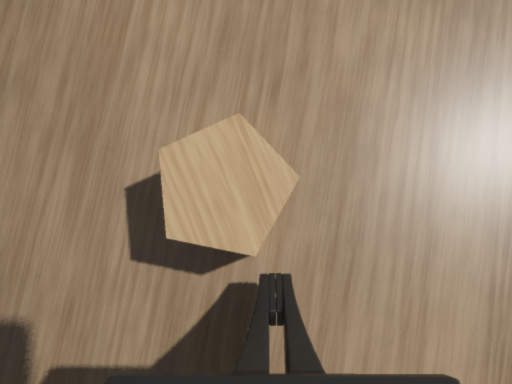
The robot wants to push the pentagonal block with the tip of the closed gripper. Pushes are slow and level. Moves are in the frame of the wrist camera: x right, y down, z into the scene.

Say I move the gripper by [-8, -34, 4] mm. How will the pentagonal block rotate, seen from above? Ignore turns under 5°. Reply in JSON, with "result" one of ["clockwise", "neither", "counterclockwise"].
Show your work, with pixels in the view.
The push goes from [275, 280] to [255, 195].
In the view, it goes mostly up.
The center of mass is at [228, 192].
The push's line passes right of the center of mass.
Pushing up, right of the center of mass, turns it counterclockwise.
Answer: {"result": "counterclockwise"}
